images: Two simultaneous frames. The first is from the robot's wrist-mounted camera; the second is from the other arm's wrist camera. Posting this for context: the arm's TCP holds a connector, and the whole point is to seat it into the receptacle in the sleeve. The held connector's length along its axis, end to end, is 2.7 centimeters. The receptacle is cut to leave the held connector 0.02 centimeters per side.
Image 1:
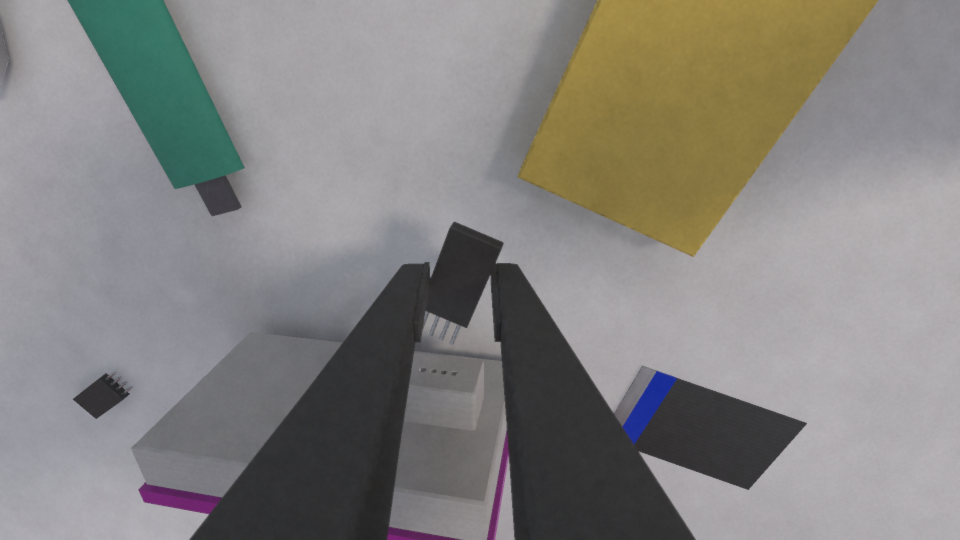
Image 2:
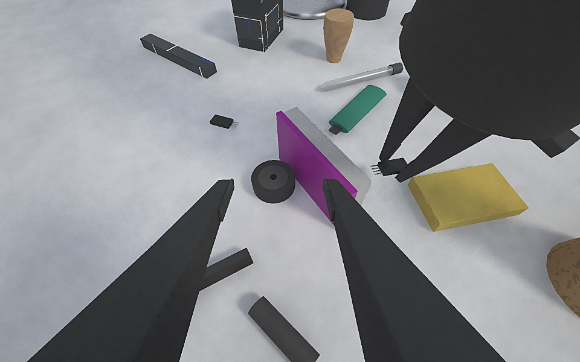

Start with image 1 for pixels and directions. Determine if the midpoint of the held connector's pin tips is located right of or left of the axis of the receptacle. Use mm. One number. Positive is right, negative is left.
0
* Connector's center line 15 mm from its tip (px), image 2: (391, 167)
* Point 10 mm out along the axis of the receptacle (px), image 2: (370, 172)
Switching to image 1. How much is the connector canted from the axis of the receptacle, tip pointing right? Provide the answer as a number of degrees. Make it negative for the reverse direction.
-20
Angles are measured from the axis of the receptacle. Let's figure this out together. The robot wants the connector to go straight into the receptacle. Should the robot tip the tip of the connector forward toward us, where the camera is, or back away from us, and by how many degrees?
Forward toward us, 3 degrees.
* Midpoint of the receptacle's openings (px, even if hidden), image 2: (360, 178)
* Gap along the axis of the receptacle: 11 mm
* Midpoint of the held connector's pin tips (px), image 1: (436, 336)
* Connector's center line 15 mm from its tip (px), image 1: (457, 282)
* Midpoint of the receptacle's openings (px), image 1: (438, 371)
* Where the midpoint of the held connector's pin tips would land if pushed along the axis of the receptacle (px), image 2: (360, 177)
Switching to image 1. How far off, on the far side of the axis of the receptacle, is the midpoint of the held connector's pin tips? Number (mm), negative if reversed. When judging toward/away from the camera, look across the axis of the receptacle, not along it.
-2
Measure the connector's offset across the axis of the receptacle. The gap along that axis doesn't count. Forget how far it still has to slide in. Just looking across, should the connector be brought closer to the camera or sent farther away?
farther away
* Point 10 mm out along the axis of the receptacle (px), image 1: (437, 336)
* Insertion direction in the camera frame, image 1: [0.00, 0.89, 0.47]
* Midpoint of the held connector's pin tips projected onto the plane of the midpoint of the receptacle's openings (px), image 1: (437, 376)
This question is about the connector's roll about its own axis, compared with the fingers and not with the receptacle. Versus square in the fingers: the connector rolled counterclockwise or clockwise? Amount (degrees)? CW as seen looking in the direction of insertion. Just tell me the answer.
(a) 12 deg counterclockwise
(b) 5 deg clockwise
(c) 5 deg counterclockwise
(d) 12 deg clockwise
d
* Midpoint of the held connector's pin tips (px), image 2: (372, 170)
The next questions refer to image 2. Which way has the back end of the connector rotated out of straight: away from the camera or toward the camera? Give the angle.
Toward the camera, 6°
